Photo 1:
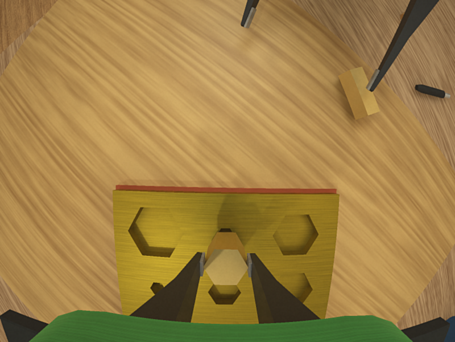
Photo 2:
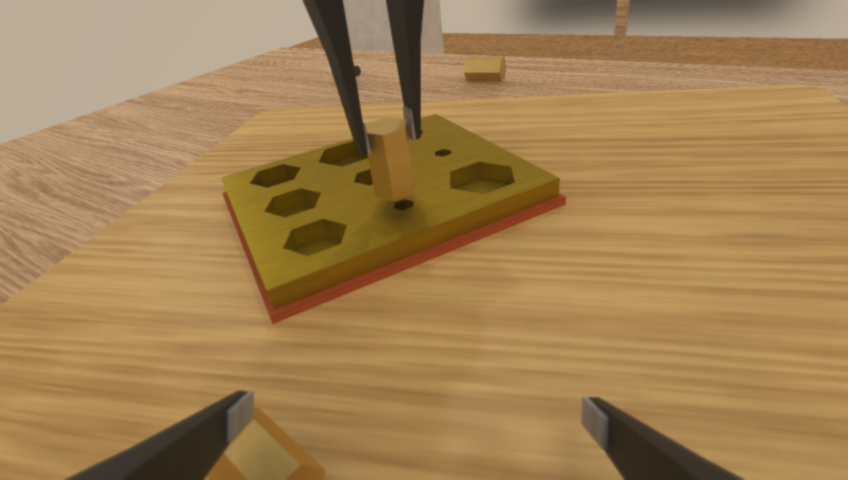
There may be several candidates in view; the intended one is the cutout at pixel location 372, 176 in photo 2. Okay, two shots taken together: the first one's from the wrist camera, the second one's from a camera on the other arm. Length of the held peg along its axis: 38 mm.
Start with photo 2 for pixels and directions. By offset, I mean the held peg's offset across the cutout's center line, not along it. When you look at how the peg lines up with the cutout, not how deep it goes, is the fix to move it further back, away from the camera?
Yes
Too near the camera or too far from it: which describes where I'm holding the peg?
Too near the camera.
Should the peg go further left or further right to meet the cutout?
left
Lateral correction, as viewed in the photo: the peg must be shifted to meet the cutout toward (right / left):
Left
